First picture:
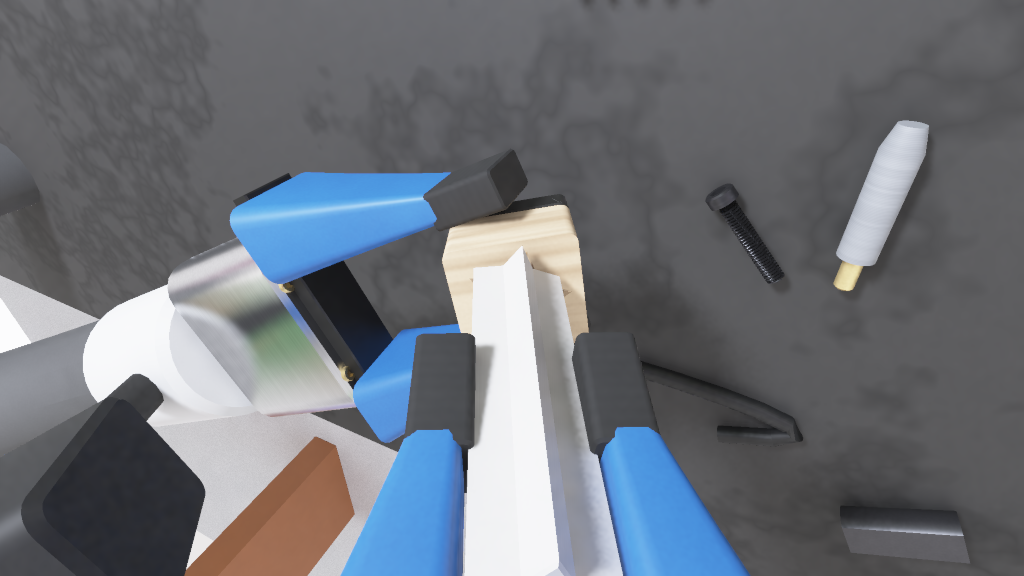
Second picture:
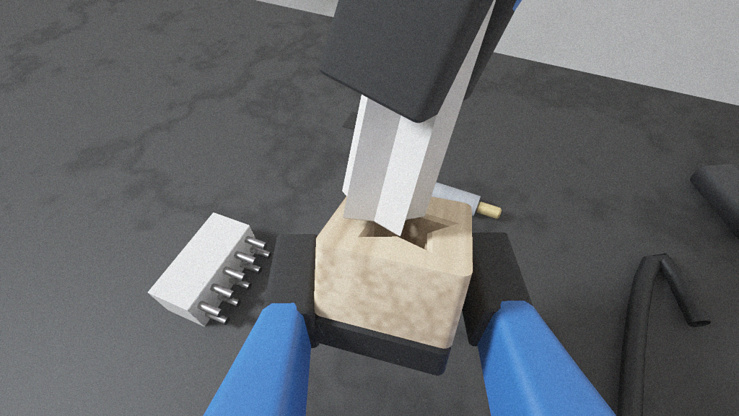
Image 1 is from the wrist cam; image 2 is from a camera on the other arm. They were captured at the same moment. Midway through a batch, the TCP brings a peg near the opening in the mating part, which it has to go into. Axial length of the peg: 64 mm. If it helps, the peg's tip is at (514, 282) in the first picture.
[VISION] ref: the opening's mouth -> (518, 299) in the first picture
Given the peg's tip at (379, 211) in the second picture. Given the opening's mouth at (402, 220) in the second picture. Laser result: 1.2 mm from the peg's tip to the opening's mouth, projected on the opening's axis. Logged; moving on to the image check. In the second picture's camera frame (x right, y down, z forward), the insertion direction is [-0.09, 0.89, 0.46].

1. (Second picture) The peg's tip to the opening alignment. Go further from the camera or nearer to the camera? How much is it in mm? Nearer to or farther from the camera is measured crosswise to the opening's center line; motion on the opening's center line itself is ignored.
1 mm nearer
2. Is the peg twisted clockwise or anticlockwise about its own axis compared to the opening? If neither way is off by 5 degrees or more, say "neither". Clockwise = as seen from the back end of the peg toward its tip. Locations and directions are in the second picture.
neither
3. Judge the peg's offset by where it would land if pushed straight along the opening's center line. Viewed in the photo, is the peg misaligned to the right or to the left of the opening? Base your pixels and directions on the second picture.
Left
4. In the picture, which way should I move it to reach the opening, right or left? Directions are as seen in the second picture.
right
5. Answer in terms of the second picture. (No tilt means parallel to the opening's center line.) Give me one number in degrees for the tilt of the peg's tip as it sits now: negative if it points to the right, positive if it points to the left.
+7°
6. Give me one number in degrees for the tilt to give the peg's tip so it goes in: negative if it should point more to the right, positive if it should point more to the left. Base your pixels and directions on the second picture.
-7°
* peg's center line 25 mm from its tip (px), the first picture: (521, 363)
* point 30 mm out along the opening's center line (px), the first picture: (521, 388)
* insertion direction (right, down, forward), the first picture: [0.01, -0.49, 0.87]
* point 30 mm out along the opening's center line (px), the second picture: (426, 68)
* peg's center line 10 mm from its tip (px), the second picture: (390, 167)
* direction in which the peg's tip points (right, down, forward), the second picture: [-0.20, 0.86, 0.46]
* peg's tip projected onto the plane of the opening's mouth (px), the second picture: (378, 216)
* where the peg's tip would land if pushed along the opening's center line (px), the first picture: (514, 279)
